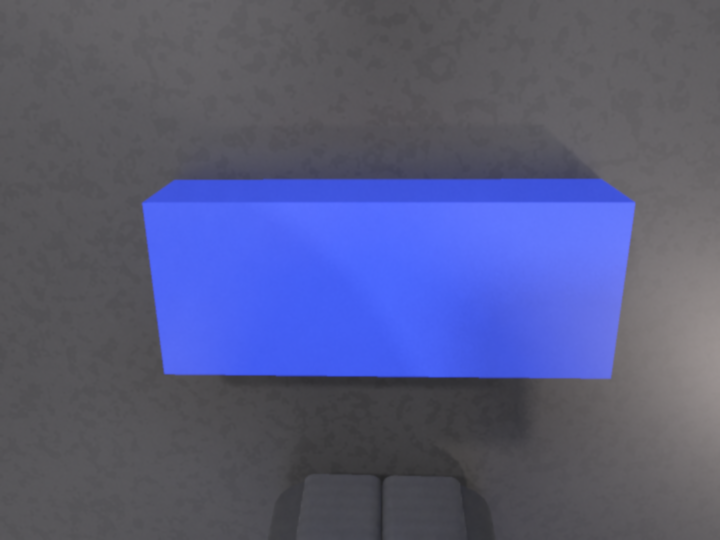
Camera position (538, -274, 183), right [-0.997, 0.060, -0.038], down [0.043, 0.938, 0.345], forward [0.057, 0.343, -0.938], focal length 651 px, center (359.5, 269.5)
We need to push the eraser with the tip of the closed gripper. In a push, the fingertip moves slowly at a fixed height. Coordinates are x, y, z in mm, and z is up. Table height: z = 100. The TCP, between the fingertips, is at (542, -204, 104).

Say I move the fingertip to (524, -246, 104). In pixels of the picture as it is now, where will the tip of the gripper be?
(508, 261)

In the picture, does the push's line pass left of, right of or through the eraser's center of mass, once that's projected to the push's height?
Right of it

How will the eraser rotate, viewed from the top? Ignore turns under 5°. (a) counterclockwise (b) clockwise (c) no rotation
a
